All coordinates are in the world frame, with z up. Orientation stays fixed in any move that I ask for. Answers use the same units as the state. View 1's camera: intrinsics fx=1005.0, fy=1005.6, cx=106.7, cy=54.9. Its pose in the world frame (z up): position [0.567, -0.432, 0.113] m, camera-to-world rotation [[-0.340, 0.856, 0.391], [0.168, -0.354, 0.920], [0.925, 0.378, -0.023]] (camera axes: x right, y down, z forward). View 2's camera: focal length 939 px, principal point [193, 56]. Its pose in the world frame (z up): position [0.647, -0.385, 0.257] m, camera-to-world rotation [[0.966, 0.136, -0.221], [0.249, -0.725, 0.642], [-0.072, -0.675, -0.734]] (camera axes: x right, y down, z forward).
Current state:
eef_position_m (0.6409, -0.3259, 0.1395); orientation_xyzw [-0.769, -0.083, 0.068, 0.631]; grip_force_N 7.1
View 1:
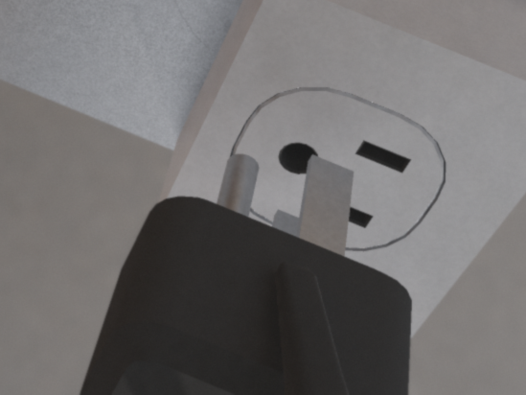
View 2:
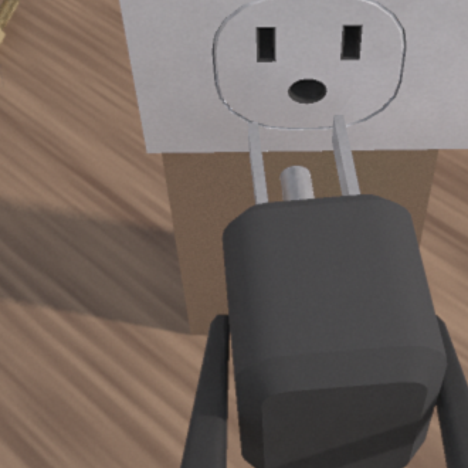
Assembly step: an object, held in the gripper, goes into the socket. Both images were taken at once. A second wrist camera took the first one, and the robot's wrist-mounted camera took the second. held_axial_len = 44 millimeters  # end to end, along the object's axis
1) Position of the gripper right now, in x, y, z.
(0.6409, -0.3259, 0.1395)

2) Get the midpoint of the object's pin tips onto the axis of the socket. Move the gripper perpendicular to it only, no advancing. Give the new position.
(0.6431, -0.3254, 0.1484)

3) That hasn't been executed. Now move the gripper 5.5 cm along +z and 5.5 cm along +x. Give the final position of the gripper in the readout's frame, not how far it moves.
(0.6959, -0.3259, 0.1945)
